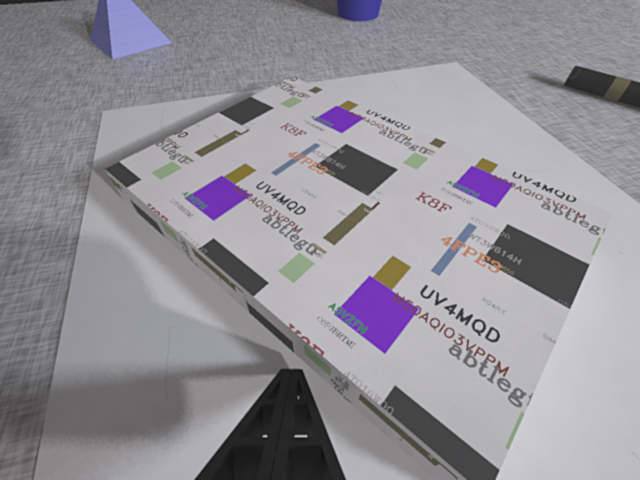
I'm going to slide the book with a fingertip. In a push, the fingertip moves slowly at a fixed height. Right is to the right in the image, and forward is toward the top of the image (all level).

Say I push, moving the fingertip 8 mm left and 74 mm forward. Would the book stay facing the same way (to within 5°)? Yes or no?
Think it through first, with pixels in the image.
The push goes from (291, 374) to (283, 229).
In the image, it goes mostly up.
The center of mass is at (343, 206). Projected to the push's height, it's at (342, 215).
The push's line passes left of the center of mass.
Pushing up, left of the center of mass, turns it clockwise.
Answer: No
